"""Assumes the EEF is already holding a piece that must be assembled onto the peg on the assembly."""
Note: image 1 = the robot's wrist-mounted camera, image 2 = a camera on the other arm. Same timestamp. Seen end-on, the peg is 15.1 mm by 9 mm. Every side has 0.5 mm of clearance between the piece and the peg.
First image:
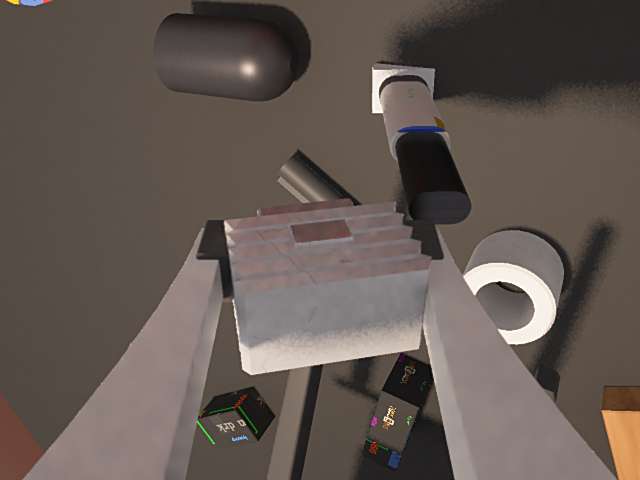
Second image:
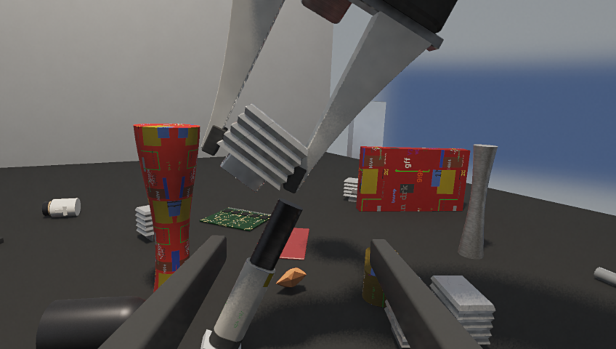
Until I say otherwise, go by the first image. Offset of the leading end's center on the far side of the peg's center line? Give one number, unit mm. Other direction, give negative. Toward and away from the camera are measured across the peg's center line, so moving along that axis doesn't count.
0.5
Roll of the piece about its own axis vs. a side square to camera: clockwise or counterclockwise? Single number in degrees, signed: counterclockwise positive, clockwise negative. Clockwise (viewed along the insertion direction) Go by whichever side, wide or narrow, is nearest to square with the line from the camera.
-16
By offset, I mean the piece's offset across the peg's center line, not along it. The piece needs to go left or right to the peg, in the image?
Right
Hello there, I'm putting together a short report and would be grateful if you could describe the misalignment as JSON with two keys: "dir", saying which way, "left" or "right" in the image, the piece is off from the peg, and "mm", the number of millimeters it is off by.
{"dir": "left", "mm": 32.9}
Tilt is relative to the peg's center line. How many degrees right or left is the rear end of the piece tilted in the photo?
13° right.
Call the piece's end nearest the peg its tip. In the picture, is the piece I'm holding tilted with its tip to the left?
Yes
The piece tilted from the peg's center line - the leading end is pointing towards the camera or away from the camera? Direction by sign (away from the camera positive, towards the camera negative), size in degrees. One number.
-4
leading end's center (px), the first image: (305, 232)
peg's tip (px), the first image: (440, 208)
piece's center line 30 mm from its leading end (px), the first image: (333, 310)
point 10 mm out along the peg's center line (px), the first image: (446, 228)
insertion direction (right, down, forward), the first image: [0.02, -0.52, 0.86]
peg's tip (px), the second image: (291, 203)
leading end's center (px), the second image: (239, 176)
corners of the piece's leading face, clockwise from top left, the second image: (223, 160), (256, 185), (256, 193), (219, 166)
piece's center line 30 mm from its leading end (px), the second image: (274, 131)
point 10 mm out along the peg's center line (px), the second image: (298, 187)
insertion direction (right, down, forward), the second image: [-0.43, 0.89, 0.10]
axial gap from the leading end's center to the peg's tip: 3.7 mm
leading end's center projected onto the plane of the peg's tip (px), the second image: (236, 182)
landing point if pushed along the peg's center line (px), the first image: (305, 224)
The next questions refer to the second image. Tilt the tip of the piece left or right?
Right
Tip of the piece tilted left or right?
Left
